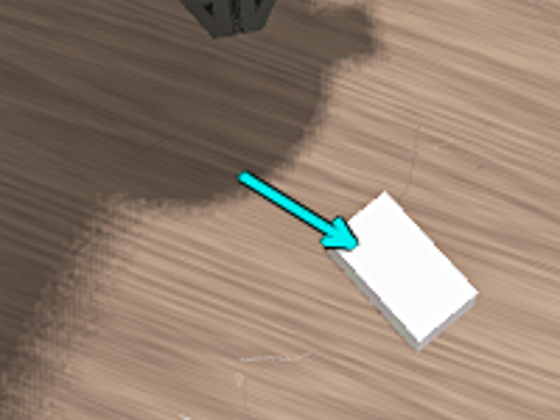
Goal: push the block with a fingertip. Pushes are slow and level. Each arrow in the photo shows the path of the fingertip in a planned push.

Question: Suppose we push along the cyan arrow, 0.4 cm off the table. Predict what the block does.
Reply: It slides along with almost no turn.
